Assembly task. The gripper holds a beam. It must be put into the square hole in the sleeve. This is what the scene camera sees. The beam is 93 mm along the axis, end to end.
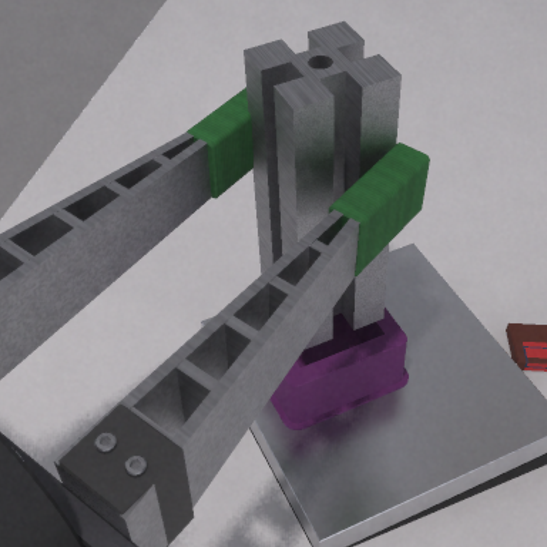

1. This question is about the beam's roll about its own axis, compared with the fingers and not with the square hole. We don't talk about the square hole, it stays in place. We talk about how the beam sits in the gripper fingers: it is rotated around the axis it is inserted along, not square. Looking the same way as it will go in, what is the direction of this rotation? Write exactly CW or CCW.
CW

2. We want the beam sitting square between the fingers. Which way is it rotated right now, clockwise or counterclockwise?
Right now it's rotated clockwise, by 27°.

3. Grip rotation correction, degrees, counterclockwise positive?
+27°
